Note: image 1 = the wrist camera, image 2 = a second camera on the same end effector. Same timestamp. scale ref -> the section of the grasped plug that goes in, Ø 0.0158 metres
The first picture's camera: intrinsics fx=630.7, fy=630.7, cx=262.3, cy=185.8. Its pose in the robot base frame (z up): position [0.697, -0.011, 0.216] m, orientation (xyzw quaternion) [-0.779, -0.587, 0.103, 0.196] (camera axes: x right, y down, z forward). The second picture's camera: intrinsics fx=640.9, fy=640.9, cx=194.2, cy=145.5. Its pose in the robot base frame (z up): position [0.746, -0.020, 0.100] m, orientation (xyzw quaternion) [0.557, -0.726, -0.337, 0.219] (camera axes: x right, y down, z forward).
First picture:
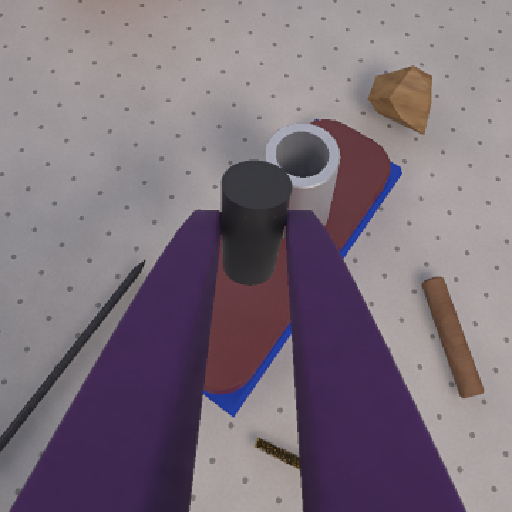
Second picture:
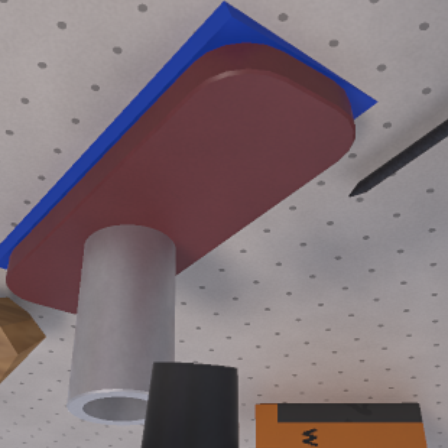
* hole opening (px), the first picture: (302, 154)
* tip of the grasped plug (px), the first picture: (248, 264)
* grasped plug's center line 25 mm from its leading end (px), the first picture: (255, 198)
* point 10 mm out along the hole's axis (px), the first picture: (304, 136)
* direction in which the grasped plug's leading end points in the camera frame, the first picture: [-0.08, 0.72, 0.69]
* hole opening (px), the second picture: (120, 409)
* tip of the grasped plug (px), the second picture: (195, 365)
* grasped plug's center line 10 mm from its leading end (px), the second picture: (191, 431)
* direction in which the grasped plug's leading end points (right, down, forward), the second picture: [0.07, -0.93, 0.37]
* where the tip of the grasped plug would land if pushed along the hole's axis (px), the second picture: (195, 337)
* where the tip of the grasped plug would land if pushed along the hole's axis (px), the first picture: (249, 270)

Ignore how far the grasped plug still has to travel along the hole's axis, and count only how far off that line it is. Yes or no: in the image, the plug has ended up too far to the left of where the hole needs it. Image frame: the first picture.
Yes

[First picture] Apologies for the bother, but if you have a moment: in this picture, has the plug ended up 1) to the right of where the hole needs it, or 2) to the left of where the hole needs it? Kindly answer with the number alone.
2

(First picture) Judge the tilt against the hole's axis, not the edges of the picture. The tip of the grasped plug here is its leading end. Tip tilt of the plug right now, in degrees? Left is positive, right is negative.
+4°

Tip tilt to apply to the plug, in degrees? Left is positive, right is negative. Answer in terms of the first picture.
-4°

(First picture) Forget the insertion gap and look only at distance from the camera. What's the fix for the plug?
Move it away from the camera.

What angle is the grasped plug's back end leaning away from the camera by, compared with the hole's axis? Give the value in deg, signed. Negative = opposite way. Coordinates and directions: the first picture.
+18

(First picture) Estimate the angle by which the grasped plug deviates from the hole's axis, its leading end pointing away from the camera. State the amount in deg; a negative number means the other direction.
-18

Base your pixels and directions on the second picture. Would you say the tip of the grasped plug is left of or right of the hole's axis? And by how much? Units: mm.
right, 13.7 mm

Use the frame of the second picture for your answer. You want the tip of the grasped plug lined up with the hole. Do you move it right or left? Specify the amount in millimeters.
left, 13.7 mm

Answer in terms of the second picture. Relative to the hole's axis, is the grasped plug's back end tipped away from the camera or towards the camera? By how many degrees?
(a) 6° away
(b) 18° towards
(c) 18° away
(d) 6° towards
c

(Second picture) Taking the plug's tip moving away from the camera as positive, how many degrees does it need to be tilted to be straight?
18°
